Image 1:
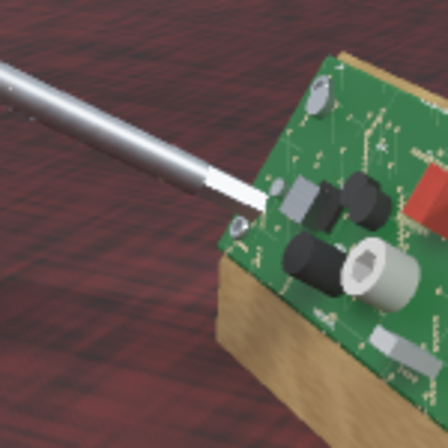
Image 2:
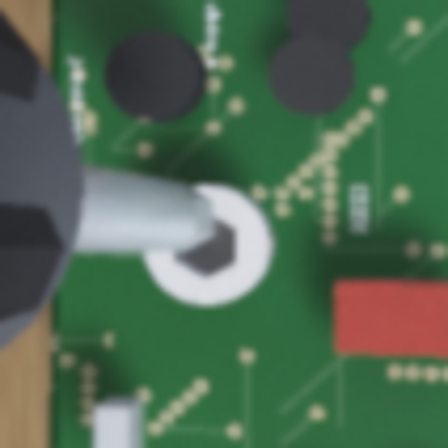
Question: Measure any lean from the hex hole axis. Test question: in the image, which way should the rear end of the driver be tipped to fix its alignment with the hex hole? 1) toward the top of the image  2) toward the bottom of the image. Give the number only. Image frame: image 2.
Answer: 2
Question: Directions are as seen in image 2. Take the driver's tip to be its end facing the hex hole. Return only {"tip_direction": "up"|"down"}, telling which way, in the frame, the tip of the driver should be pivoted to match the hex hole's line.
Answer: {"tip_direction": "up"}
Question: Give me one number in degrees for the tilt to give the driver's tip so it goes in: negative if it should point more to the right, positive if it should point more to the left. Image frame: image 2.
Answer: +3°
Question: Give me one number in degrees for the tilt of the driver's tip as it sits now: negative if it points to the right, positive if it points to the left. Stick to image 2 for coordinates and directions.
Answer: -3°
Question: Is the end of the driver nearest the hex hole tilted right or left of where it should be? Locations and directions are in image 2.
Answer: right
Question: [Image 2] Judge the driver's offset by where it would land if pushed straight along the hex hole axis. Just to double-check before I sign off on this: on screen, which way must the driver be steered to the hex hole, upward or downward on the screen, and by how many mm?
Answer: Downward, 2 mm
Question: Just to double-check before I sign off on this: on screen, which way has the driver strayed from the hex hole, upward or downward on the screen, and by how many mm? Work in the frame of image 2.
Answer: Upward, 2 mm
